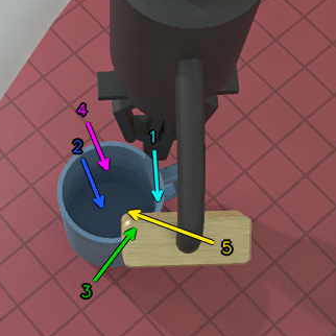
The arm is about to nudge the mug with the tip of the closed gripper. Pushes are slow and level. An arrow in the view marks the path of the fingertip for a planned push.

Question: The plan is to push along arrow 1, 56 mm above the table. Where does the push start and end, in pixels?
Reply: From [154, 151] to [158, 199]

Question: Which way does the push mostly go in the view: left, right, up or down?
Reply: down

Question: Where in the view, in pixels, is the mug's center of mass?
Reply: [117, 208]

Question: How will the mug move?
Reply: It slides, and turns clockwise by about 30° (seen from above).
